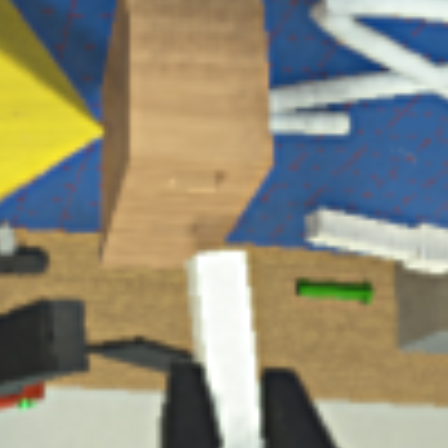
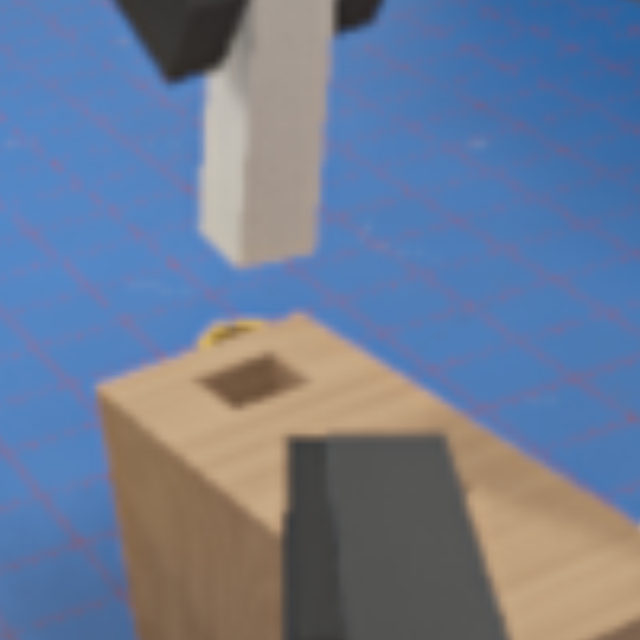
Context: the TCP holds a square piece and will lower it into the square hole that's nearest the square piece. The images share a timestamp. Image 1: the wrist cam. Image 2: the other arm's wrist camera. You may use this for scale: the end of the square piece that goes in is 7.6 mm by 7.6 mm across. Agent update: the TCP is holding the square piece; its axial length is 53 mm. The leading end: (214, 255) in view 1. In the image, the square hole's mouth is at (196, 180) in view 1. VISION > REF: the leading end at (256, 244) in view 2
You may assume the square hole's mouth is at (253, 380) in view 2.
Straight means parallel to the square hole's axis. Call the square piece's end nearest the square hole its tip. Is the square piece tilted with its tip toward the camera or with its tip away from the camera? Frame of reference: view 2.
It's tilted 5° with its tip away from the camera.
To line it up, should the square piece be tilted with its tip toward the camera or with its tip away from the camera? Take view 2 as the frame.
Tilt it 5° with its tip toward the camera.
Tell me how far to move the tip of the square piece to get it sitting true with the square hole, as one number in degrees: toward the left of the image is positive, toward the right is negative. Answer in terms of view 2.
-10°
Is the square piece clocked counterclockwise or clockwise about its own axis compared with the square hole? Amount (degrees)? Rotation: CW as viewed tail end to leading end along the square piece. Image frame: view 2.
Can't tell exactly from this view: somewhere between 32 degrees clockwise and 2 degrees counterclockwise. A closer look or another angle would help.
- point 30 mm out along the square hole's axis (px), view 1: (198, 365)
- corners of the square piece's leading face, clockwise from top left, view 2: (199, 232), (274, 219), (314, 255), (237, 270)
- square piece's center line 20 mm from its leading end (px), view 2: (270, 35)
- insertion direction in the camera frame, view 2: [0.13, 0.93, 0.35]
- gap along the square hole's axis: 12 mm
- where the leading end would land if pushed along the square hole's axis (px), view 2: (273, 369)
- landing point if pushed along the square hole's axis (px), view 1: (212, 180)
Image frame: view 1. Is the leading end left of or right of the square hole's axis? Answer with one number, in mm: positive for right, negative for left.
3
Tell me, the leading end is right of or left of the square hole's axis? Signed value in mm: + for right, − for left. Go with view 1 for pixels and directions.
3
